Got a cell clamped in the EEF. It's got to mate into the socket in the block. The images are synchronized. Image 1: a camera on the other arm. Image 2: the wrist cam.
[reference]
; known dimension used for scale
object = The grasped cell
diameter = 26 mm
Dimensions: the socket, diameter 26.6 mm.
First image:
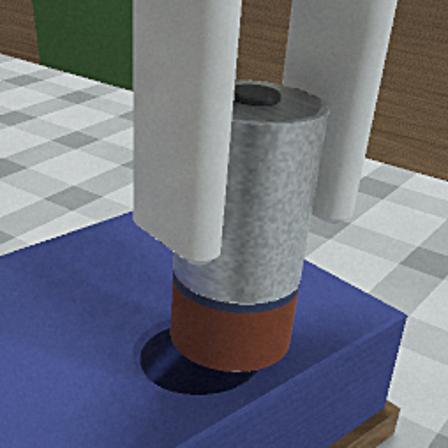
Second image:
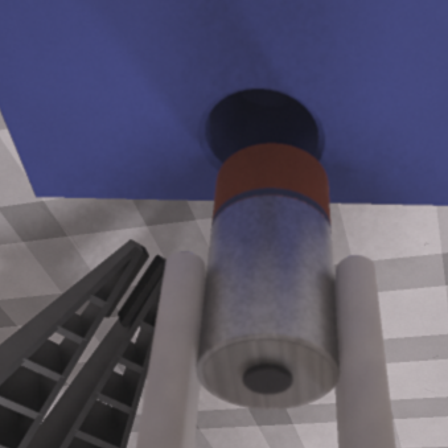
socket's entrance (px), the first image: (197, 352)
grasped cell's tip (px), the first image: (230, 336)
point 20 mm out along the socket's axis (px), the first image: (198, 276)
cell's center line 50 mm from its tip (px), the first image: (254, 98)
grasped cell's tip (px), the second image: (272, 185)
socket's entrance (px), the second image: (261, 140)
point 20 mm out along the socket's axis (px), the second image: (253, 200)
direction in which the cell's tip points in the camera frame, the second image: [0.02, -0.72, 0.69]
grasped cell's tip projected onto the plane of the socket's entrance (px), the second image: (274, 164)
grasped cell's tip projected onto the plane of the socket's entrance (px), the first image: (228, 363)

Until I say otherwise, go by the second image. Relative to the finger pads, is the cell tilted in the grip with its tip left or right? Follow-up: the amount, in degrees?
0 degrees

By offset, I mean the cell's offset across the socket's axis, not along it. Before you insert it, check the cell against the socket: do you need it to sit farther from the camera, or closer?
Closer

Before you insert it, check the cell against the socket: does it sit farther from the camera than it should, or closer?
Farther

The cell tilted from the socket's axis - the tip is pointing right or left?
left

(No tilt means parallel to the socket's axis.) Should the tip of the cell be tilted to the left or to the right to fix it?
The tip should be tilted to the right.

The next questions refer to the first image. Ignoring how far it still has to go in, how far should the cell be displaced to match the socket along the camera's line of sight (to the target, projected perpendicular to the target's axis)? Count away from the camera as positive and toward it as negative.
+4 mm
